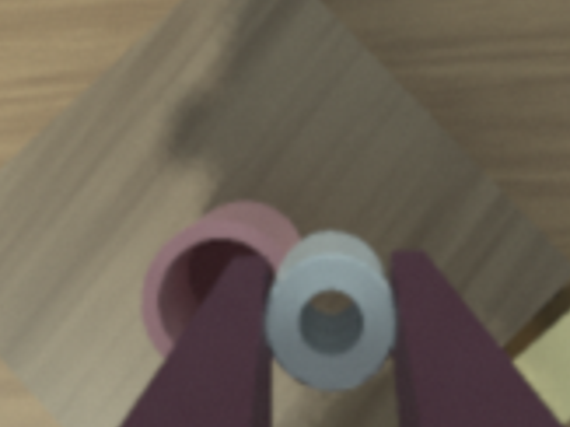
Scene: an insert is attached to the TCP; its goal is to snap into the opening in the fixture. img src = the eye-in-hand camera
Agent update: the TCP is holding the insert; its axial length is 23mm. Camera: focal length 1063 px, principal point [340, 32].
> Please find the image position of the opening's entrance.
[220, 300]
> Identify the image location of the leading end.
[330, 286]
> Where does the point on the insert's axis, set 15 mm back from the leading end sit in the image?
[331, 308]
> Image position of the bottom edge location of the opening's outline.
[219, 364]
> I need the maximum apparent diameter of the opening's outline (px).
127
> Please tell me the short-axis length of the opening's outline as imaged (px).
123
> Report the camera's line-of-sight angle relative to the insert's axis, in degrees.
8
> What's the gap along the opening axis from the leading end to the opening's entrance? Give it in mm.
Hard to tell when looking along the axis: about 1 to 14 mm. A side view would help.
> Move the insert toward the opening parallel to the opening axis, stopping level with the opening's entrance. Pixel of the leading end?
[330, 282]
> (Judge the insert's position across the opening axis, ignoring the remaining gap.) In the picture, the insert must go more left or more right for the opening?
More left
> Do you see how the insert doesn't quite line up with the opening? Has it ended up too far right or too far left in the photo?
It's ended up too far right.
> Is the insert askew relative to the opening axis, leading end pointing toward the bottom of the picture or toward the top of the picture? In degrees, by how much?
0 degrees
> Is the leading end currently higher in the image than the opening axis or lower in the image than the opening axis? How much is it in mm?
2.0 mm higher
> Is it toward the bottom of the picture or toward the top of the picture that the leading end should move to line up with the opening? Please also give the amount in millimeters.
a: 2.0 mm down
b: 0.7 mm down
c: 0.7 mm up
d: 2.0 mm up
a
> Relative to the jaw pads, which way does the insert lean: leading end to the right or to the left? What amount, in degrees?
0 degrees
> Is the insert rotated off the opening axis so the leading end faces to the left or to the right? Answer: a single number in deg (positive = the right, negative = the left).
0
